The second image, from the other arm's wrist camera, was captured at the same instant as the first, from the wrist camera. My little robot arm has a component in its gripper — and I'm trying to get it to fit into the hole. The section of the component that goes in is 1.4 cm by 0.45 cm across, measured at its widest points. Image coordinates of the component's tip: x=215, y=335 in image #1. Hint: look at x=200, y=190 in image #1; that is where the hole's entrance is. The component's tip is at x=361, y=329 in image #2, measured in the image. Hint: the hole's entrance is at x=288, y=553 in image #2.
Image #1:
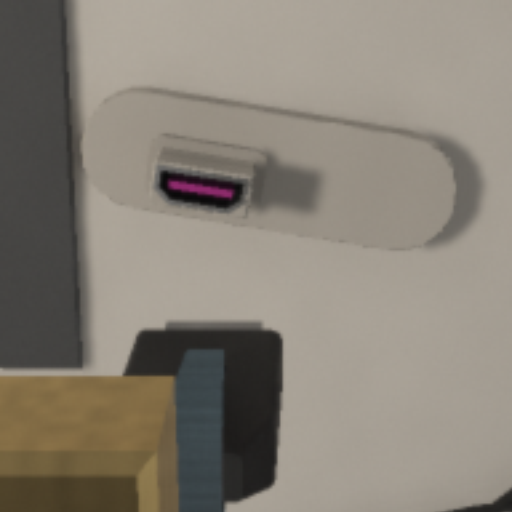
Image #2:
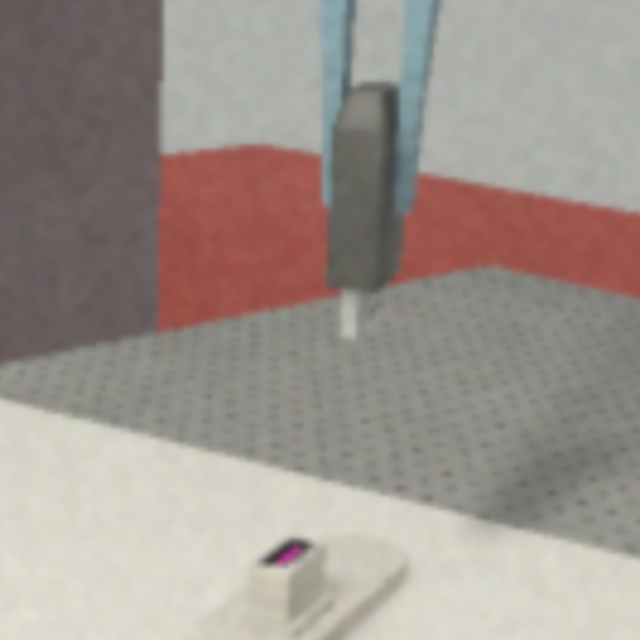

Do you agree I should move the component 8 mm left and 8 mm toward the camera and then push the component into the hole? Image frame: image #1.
No. Twist the component 9° clockwise, as seen from its tail end. Then make that move, and slide it straight in.
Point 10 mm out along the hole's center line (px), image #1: x=194, y=207
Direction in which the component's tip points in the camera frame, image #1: [0.01, -0.29, 0.96]
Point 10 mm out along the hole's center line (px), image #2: x=290, y=500
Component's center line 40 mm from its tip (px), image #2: x=373, y=98
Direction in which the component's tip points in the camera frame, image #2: [-0.03, 0.96, 0.28]
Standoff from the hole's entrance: 41 mm
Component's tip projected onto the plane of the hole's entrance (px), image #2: x=350, y=549
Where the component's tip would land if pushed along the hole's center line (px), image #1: x=234, y=245
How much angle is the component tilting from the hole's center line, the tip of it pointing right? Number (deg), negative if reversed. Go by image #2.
0
